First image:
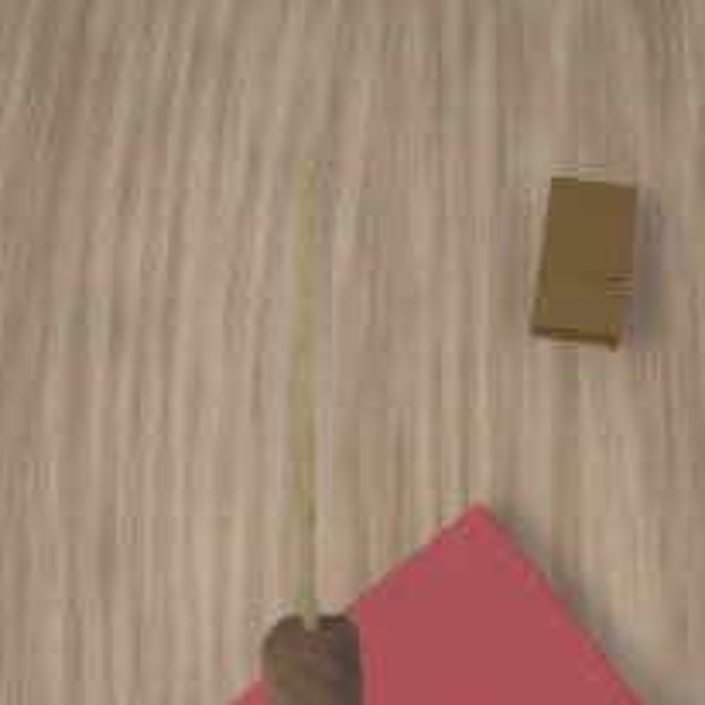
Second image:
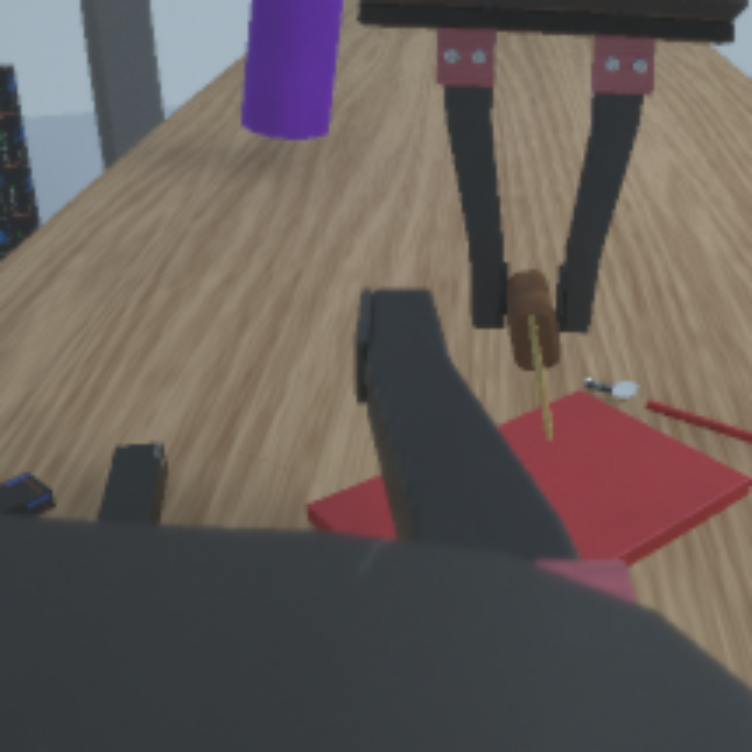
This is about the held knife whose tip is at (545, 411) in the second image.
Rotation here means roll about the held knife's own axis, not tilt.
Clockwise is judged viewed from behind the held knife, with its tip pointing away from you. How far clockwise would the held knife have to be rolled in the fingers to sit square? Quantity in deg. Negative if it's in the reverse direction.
-13.4
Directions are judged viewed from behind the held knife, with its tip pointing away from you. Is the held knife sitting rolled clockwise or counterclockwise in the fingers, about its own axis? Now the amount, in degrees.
Clockwise, 13.4°
